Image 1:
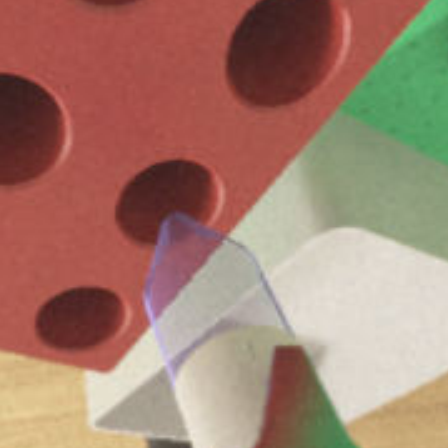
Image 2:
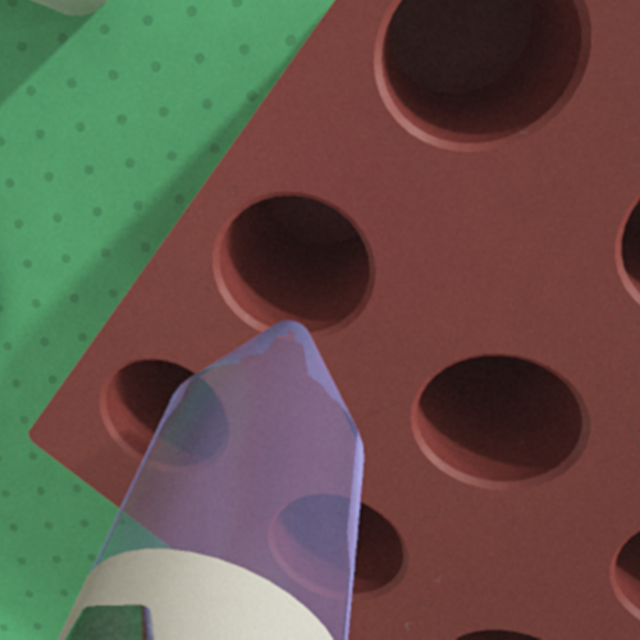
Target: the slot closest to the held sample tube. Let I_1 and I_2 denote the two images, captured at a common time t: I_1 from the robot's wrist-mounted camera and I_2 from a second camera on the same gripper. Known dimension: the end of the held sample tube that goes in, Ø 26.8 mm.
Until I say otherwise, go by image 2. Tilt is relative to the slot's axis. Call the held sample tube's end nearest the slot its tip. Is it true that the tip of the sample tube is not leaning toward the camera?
No

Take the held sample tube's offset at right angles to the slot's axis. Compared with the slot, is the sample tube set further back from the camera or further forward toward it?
Further back

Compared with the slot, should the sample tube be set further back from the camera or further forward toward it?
Further forward

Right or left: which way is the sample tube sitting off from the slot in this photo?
right

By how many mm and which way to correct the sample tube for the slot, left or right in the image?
3.8 mm left

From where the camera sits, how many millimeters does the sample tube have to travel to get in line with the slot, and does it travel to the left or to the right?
3.8 mm, to the left

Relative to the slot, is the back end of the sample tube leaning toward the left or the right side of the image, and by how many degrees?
Toward the right side, 2 degrees
